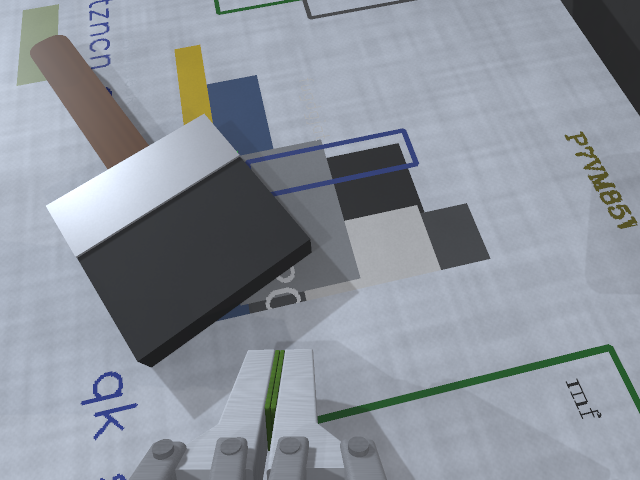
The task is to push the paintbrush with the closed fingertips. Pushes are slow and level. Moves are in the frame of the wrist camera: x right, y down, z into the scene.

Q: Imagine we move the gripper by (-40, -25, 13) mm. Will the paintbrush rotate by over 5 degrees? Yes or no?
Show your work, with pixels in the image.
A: The push goes from (281, 369) to (169, 286).
In the image, it goes mostly left.
The center of mass is at (149, 187).
The push's line passes below the center of mass.
Pushing left, below the center of mass, turns it clockwise.
Answer: Yes

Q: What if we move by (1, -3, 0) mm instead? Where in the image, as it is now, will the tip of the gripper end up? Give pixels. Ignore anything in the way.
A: (284, 360)

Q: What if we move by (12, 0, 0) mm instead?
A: (319, 369)
